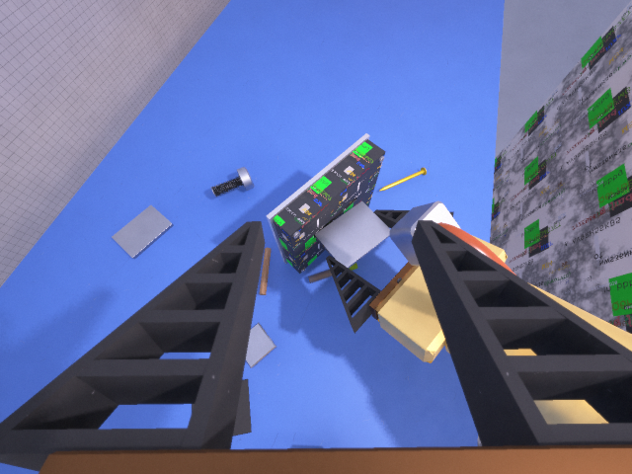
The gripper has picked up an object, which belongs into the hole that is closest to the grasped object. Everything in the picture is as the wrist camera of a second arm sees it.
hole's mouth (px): (336, 216)
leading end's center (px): (338, 218)
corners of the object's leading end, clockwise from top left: (314, 234), (361, 200), (361, 203), (314, 236)
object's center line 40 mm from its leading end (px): (365, 247)
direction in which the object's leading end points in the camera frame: [-0.61, -0.71, 0.34]
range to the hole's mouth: 27.6 cm
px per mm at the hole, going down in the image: 1.0
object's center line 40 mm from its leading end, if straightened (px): (369, 244)
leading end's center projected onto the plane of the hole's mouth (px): (335, 215)

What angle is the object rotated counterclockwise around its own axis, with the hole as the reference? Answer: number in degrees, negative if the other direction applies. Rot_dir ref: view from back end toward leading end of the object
0

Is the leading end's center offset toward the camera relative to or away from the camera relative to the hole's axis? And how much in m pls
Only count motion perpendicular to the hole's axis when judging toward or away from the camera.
Unclear from this view: somewhere between 0.014 m toward and 0.001 m away. I'd look again from closer, or from another side.

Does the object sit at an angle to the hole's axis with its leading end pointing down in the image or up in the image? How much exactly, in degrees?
up, 7 degrees

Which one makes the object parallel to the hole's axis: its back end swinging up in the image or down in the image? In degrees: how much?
up, 7 degrees
